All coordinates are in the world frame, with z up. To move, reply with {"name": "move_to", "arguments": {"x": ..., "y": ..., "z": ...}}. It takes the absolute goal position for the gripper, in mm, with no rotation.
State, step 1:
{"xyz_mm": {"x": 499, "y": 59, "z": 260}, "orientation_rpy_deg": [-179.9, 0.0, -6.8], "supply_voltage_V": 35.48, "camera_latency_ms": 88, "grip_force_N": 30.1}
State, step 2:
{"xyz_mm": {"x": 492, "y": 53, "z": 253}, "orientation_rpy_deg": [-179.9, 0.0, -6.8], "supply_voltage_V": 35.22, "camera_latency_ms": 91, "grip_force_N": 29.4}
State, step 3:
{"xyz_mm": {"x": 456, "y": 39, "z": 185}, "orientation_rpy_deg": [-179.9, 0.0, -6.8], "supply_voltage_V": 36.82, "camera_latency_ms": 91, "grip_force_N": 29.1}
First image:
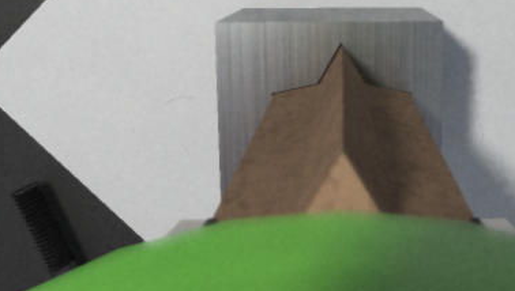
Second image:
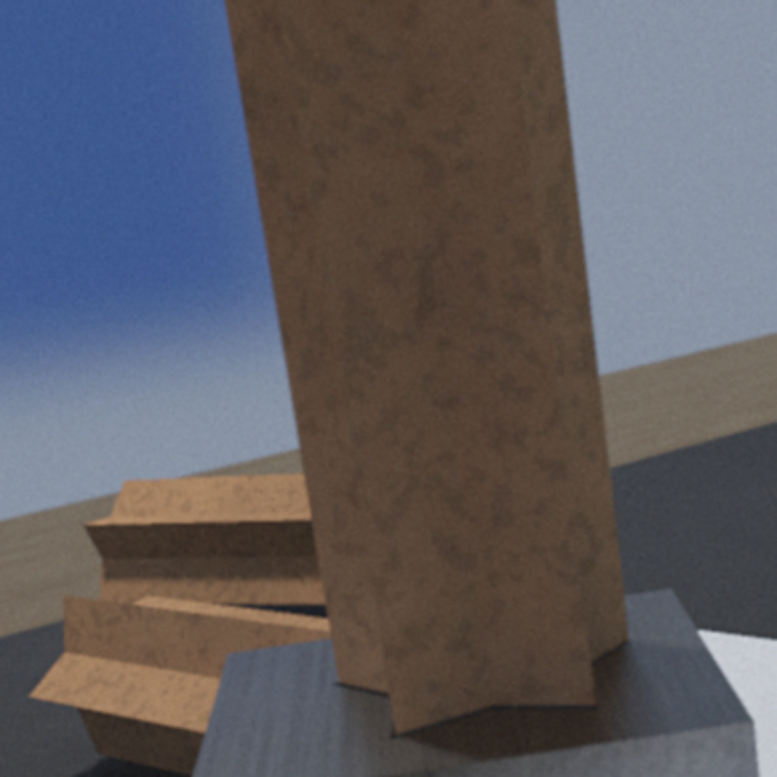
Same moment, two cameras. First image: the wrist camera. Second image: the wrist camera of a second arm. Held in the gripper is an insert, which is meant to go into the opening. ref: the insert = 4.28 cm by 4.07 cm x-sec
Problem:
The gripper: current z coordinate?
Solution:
185
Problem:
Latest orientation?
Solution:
[-179.9, 0.0, -6.8]
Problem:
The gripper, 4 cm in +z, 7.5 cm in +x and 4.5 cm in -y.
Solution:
{"name": "move_to", "arguments": {"x": 531, "y": -6, "z": 225}}
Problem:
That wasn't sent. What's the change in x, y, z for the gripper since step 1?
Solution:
{"x": -43, "y": -20, "z": -75}
